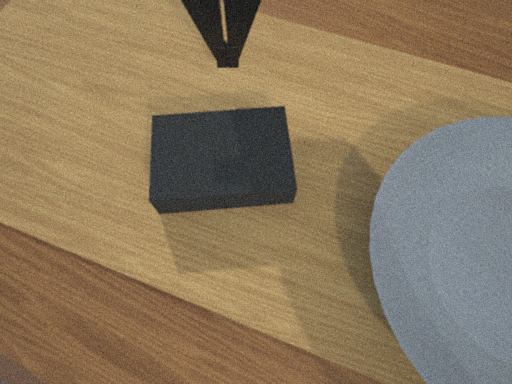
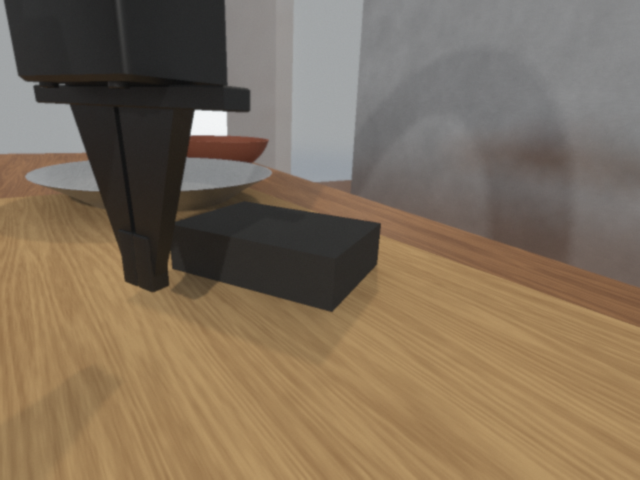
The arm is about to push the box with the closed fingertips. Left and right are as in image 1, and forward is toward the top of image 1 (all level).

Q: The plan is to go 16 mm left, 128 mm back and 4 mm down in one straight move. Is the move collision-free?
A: No
